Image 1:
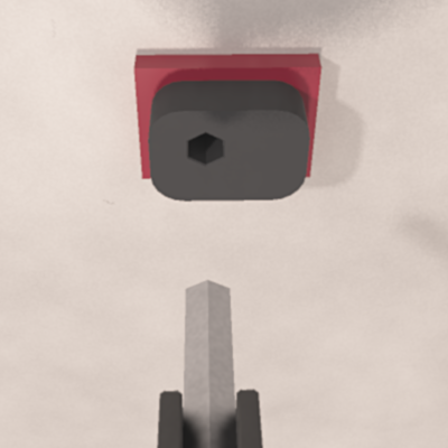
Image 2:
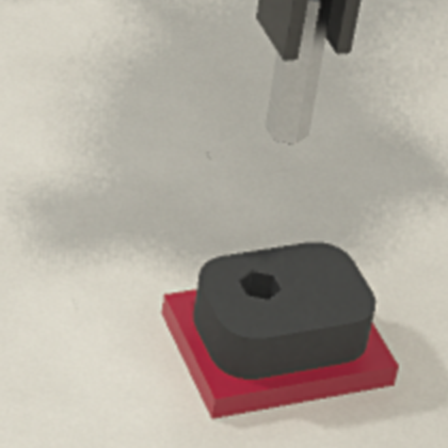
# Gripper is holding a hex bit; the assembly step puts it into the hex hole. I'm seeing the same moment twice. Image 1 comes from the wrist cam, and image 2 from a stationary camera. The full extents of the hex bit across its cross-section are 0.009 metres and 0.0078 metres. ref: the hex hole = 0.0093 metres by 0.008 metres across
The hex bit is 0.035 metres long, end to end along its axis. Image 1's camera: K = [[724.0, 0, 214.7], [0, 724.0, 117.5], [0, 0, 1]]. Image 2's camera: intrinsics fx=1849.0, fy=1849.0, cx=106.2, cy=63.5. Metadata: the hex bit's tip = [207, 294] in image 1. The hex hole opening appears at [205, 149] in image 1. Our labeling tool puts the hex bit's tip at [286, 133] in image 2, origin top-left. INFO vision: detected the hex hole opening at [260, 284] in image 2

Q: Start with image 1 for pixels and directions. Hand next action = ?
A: It's lined up and straight, so guide it straight in.
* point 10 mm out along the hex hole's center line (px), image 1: [206, 178]
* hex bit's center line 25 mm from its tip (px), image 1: [209, 424]
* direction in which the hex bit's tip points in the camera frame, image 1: [-0.02, -0.58, 0.82]
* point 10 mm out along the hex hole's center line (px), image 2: [266, 249]
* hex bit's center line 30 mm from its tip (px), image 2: [306, 10]
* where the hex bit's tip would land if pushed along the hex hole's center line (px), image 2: [260, 284]
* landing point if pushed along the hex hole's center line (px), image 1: [205, 149]
